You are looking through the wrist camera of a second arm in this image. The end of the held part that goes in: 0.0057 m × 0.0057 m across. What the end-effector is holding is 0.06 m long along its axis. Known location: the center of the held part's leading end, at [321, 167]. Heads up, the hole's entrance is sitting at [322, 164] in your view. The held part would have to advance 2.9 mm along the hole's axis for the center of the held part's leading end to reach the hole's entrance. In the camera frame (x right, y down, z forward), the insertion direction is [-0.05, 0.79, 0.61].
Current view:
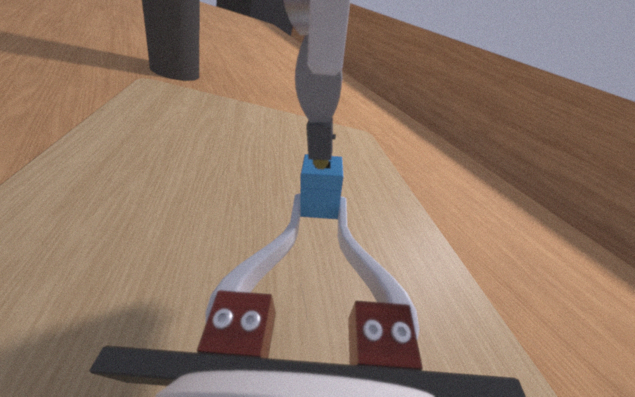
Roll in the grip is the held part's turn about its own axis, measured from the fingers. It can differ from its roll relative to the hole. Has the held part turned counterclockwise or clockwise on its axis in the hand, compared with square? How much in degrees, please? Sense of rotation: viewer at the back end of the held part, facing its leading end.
Hard to tell from this view: probably between 26.0 deg clockwise and 7.0 deg counterclockwise. I'd look again from closer, or from another side.

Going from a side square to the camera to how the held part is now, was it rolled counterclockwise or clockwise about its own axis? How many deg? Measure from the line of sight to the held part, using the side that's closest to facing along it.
Hard to tell from this view: probably between 28.0 deg clockwise and 5.0 deg counterclockwise. I'd look again from closer, or from another side.

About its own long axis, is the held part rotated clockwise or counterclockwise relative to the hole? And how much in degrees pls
Unclear from this view: somewhere between 23.0 deg clockwise and 10.0 deg counterclockwise. A closer look or another angle would help.

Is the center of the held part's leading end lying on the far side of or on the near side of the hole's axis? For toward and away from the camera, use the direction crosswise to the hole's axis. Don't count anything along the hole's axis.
Near side

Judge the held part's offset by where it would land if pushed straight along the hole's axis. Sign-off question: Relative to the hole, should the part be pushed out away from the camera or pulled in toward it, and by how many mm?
Out away from the camera, 8 mm

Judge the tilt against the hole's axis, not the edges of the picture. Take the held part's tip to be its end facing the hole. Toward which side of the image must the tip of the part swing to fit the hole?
Left

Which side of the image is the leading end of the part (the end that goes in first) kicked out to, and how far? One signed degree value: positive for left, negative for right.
-4.5°
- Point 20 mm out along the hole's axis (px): [326, 117]
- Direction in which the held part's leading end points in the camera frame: [0.03, 0.77, 0.63]
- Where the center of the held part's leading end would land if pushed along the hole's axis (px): [320, 174]
